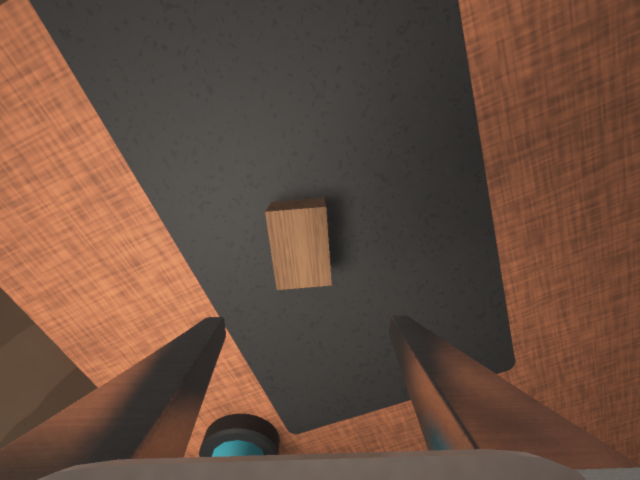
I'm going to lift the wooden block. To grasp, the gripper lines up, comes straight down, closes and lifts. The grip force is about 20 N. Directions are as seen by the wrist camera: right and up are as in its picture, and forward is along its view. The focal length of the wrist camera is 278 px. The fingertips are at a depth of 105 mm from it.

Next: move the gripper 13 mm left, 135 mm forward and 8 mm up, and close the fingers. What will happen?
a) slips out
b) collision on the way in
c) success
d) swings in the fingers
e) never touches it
c

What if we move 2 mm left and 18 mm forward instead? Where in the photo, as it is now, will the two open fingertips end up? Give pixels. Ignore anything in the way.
(233, 313) and (374, 312)

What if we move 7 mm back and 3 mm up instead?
(218, 322) and (394, 321)

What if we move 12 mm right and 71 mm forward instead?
(282, 291) and (380, 290)
